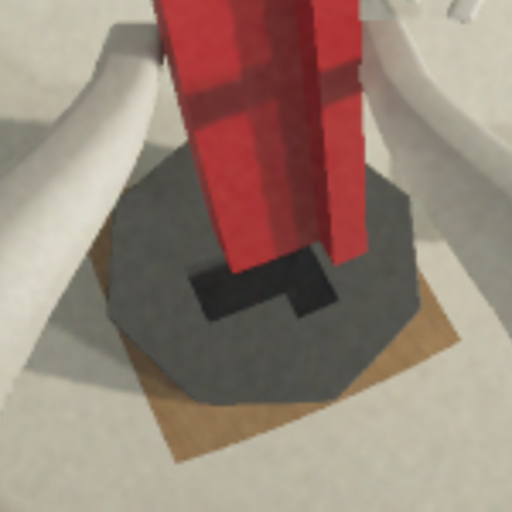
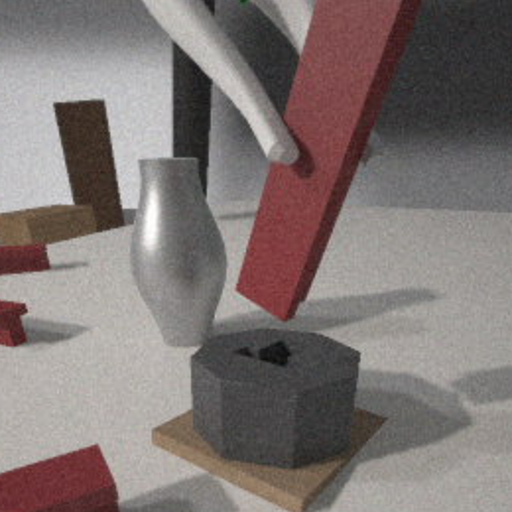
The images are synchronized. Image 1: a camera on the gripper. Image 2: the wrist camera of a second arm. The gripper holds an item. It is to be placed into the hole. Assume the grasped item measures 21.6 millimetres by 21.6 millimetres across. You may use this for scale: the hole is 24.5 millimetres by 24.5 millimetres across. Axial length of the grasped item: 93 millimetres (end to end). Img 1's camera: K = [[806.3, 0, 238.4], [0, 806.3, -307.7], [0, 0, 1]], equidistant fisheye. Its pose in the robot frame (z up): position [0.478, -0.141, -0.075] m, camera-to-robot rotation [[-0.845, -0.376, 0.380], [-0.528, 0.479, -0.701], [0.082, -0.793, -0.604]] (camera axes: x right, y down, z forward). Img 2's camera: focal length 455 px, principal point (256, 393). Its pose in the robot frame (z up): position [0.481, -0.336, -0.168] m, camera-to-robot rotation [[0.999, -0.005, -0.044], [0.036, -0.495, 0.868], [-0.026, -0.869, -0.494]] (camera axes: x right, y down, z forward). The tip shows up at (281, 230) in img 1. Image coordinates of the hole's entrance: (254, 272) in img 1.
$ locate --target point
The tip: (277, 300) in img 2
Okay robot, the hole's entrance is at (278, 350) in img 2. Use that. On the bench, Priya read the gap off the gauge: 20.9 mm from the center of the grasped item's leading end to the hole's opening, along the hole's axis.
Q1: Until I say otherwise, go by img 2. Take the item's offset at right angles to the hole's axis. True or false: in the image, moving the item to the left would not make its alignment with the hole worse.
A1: False

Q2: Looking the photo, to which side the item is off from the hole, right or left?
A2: Left

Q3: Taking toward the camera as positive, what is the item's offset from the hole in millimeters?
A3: 6.0 mm

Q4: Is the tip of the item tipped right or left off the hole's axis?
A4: left

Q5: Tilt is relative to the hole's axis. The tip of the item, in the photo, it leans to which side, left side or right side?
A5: left

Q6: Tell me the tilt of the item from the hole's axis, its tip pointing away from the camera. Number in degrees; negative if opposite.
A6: 11

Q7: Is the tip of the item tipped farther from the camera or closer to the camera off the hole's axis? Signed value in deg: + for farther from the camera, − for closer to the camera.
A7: 11
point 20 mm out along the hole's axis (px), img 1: (256, 255)
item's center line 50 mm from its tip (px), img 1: (251, 43)
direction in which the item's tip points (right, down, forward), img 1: [0.11, 0.92, 0.36]
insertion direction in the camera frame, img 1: [0.00, 0.77, 0.63]
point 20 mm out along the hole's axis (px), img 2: (280, 298)
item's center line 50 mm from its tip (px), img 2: (331, 144)
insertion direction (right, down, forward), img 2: [-0.03, 0.90, 0.43]
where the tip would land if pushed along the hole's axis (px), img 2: (274, 356)
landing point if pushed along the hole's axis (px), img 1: (276, 252)

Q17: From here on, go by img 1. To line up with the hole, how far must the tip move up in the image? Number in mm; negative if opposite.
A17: -4.4

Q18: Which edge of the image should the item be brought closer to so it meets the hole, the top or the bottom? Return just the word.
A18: bottom
